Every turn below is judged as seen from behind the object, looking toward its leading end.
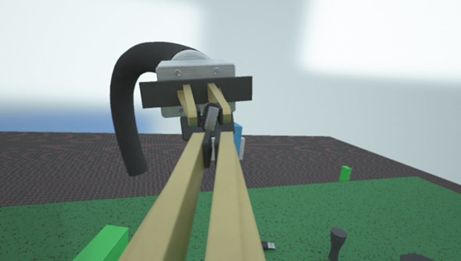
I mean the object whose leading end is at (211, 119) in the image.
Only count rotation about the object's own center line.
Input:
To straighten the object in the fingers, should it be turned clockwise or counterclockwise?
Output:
clockwise
